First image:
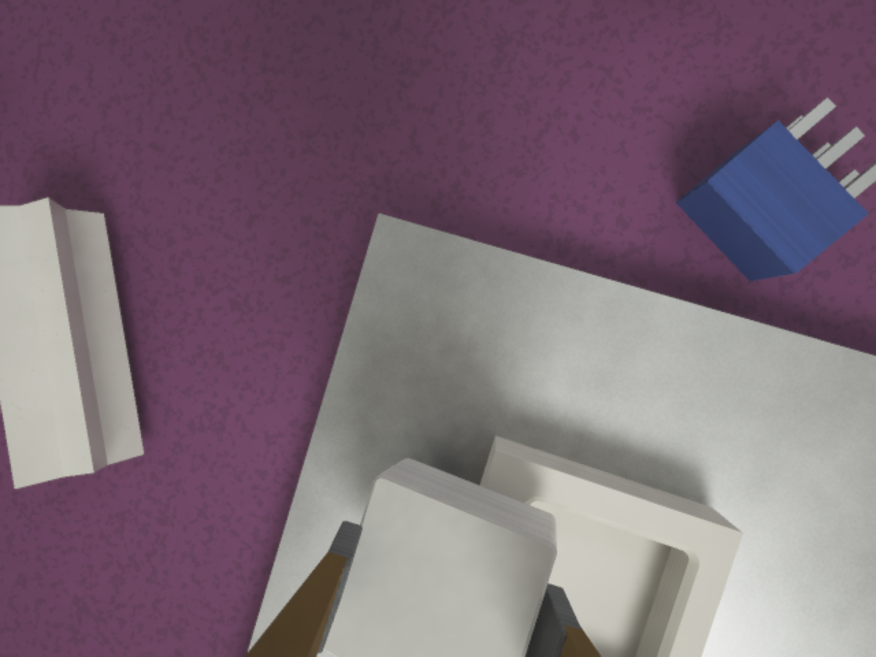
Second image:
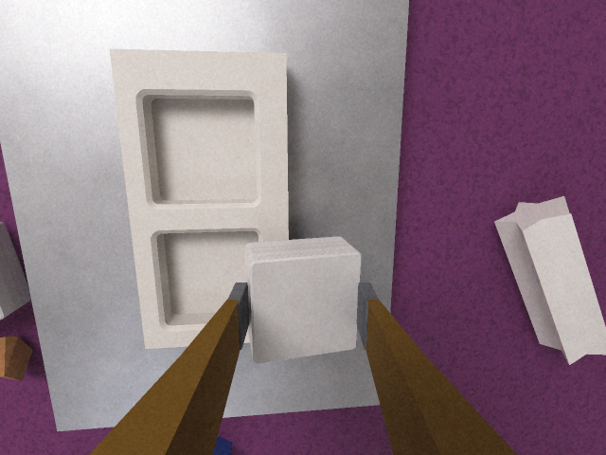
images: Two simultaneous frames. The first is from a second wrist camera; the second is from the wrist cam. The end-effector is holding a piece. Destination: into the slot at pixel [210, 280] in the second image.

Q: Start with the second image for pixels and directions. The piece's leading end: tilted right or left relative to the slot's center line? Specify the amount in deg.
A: Left, 8.2°

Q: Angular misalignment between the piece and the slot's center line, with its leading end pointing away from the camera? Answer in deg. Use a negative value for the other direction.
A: -1.9

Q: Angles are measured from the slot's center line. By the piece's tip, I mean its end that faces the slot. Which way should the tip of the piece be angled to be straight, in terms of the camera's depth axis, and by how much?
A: Away from the camera, 1.9°

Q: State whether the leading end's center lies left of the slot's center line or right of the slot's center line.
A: Right
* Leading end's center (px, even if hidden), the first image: (453, 561)
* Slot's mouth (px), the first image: (586, 605)
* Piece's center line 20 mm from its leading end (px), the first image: (436, 594)
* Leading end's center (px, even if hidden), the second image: (295, 285)
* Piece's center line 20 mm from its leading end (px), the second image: (305, 305)
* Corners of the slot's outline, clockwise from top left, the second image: (154, 234), (258, 231), (261, 322), (164, 328)
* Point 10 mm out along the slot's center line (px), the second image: (207, 289)
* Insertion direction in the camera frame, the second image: [-0.11, -0.23, 0.97]
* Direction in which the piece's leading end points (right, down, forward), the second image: [-0.24, -0.27, 0.93]
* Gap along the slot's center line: 6.0 mm
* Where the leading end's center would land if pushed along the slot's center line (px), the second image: (294, 280)
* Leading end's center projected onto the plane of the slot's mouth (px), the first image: (455, 551)
